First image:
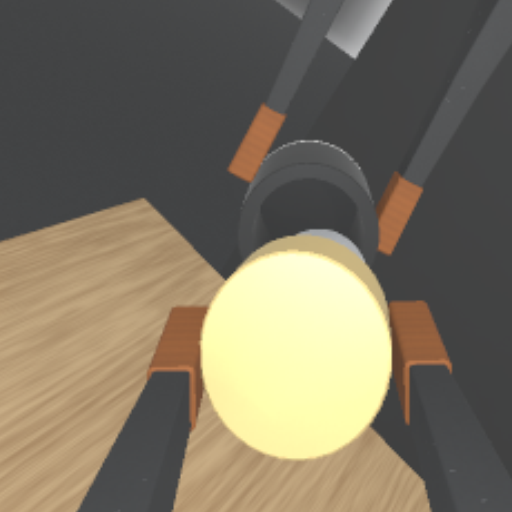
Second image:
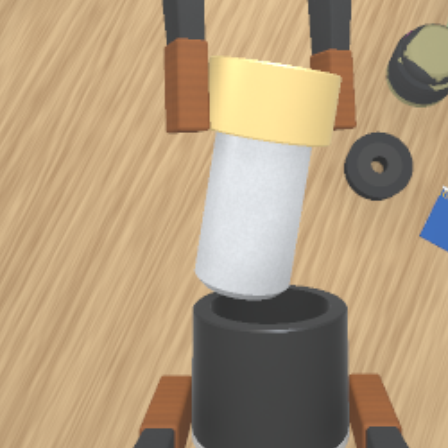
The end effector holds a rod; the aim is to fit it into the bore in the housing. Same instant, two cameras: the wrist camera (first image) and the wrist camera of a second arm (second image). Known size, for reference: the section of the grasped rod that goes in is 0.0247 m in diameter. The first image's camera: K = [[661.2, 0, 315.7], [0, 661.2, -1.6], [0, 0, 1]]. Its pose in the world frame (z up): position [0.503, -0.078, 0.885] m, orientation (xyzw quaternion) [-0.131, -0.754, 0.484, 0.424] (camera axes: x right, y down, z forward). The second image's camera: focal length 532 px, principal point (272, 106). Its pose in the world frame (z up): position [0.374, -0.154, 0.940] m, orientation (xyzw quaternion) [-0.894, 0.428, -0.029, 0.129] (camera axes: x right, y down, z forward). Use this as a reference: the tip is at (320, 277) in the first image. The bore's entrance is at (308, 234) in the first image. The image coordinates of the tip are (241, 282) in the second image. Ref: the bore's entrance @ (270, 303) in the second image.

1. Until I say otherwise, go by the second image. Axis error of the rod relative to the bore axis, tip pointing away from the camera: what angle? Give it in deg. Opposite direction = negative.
6
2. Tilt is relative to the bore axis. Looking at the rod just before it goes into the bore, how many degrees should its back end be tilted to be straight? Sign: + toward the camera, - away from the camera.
-6°
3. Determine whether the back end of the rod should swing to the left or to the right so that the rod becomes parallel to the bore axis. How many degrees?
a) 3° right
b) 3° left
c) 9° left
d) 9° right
c
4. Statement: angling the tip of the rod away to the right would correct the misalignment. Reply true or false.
true
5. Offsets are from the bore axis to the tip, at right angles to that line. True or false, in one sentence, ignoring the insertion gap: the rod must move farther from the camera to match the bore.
False, it must not move farther from the camera.
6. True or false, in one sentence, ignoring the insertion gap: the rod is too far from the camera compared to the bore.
True, it is too far from the camera.
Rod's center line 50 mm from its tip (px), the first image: (298, 341)
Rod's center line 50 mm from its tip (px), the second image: (271, 91)
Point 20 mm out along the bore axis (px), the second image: (269, 220)
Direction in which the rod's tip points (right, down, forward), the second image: [-0.16, 0.99, 0.04]
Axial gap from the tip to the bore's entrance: 3.1 mm
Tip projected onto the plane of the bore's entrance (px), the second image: (241, 295)
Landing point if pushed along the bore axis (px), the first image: (320, 273)
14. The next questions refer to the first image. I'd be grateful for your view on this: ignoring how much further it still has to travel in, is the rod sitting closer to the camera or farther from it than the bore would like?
farther
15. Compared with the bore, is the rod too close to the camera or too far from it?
Too far
